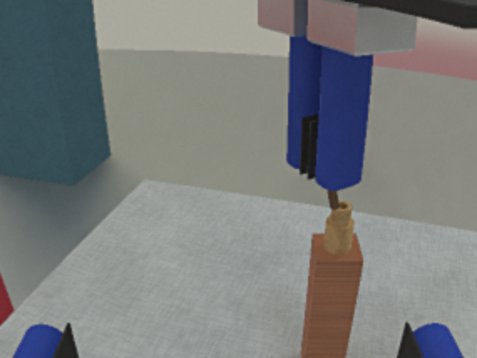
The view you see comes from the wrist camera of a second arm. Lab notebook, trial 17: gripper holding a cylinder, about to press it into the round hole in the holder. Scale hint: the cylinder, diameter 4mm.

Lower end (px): (334, 206)
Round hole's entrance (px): (342, 205)
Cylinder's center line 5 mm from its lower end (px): (333, 197)
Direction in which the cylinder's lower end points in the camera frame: [0.26, 0.74, 0.62]
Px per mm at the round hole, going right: 2.1
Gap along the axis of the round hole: 10.9 mm
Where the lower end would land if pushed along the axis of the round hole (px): (332, 228)

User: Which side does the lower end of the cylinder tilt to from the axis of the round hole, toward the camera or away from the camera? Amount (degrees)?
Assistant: Can't tell exactly from this view: probably between 20° toward and 22° away. A closer look or another angle would help.

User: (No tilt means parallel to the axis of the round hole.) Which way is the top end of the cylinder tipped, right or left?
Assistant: It's tipped left.

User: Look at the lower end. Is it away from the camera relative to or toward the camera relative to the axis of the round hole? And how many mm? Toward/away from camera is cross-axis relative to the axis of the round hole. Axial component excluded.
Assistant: 20.4 mm toward
